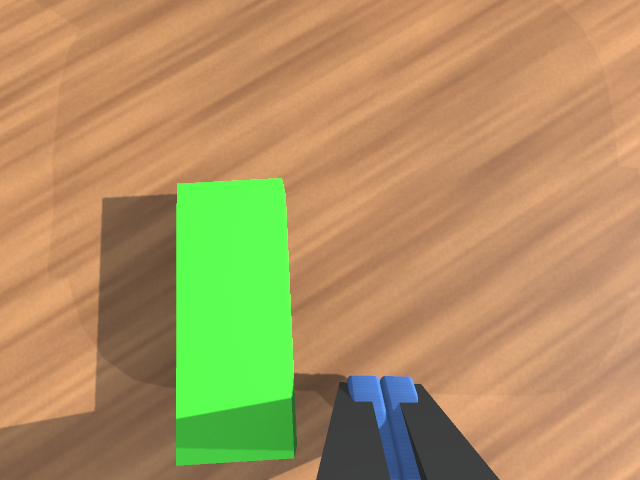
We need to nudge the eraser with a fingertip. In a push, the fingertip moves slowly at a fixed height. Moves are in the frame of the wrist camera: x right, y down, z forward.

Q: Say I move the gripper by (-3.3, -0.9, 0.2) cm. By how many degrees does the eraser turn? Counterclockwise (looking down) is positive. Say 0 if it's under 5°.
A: -38

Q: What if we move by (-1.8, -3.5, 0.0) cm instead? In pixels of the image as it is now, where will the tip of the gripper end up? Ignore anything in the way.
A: (291, 236)
